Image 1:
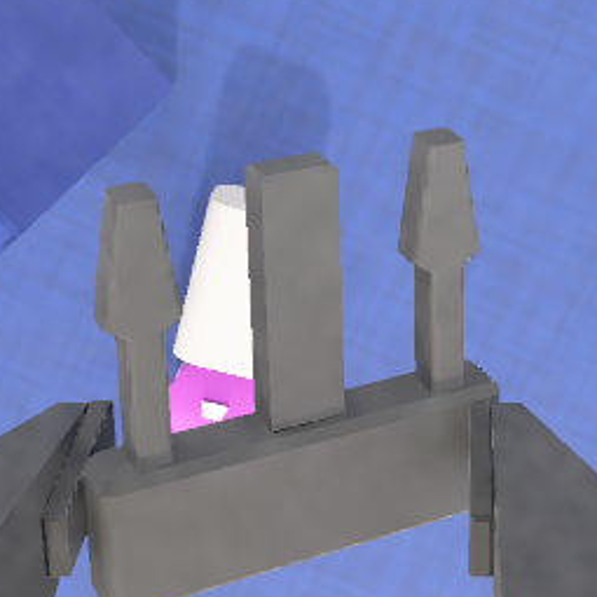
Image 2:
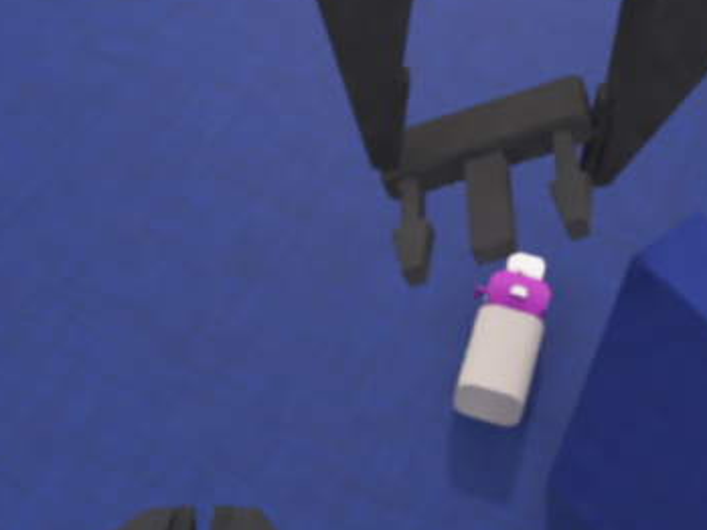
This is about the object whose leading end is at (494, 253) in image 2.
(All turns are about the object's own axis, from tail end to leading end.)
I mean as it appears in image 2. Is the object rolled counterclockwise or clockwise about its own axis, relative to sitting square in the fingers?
Counterclockwise

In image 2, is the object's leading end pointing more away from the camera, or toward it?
Toward
